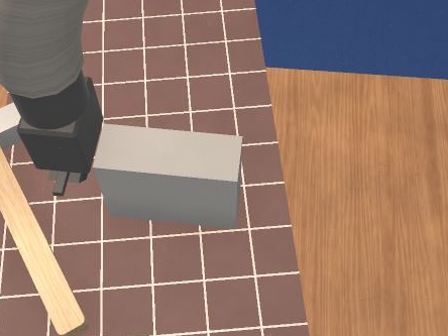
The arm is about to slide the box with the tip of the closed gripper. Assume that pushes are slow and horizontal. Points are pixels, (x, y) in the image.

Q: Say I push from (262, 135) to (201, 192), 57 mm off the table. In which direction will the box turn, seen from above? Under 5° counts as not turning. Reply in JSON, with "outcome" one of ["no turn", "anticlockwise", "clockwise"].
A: {"outcome": "clockwise"}
